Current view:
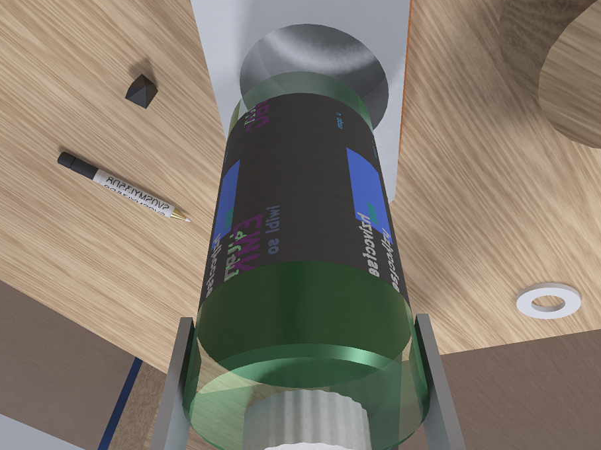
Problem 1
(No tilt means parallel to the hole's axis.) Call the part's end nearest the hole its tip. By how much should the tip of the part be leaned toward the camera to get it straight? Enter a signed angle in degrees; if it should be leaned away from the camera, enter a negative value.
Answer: 9°
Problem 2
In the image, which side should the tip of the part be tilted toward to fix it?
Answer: Right
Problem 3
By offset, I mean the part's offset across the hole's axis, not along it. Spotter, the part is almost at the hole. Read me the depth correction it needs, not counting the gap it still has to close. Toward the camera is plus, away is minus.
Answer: +9 mm
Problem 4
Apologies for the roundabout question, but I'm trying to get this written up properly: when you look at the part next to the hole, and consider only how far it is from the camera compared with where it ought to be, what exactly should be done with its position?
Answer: Move it closer to the camera
